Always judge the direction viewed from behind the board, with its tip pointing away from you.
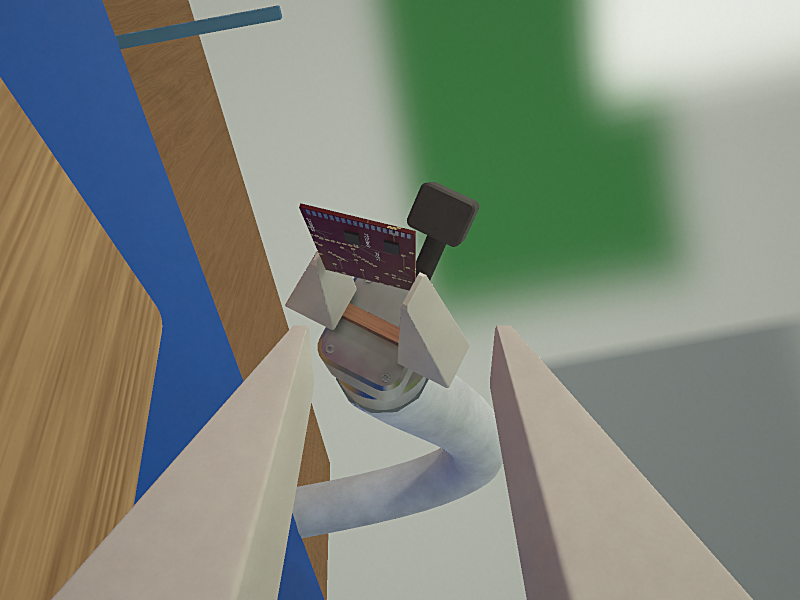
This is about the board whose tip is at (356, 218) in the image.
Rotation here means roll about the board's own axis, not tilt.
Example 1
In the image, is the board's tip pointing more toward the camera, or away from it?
Toward
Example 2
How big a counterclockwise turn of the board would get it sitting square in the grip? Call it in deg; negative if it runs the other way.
12
